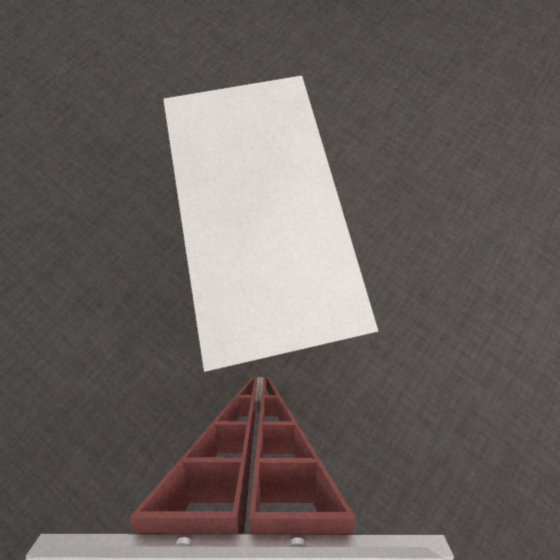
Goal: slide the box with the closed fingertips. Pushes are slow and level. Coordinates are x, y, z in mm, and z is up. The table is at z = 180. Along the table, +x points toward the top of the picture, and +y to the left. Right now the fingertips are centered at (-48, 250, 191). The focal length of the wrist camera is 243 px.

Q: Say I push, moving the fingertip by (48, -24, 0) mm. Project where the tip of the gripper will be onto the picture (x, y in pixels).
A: (297, 306)

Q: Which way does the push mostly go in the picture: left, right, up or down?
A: up

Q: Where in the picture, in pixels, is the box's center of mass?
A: (263, 229)

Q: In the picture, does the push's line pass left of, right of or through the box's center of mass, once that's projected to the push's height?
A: Right of it

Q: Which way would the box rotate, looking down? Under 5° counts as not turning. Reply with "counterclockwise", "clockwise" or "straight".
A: counterclockwise
